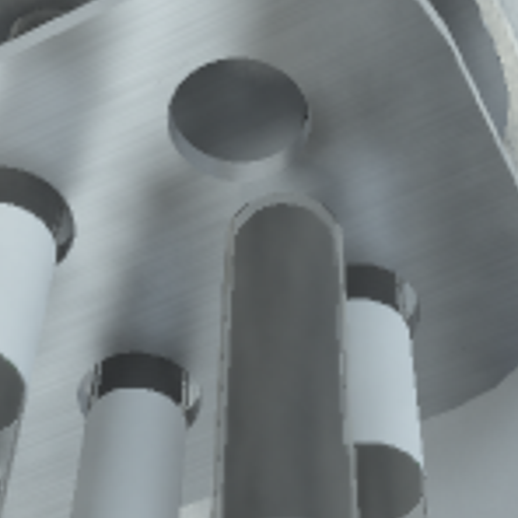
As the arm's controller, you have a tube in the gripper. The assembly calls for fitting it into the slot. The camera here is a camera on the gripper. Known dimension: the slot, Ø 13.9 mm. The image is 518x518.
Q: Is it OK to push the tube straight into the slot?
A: No. Move the tube 4.6 mm to the left and 6.7 mm nearer to the camera. Then push it straight in.
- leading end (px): [284, 236]
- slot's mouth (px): [238, 121]
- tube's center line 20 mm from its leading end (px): [284, 371]
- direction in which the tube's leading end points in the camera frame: [0.00, -0.62, 0.78]
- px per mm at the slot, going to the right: 10.3
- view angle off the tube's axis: 35°
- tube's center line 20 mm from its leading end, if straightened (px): [283, 373]
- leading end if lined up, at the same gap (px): [236, 175]
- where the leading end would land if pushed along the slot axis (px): [284, 181]
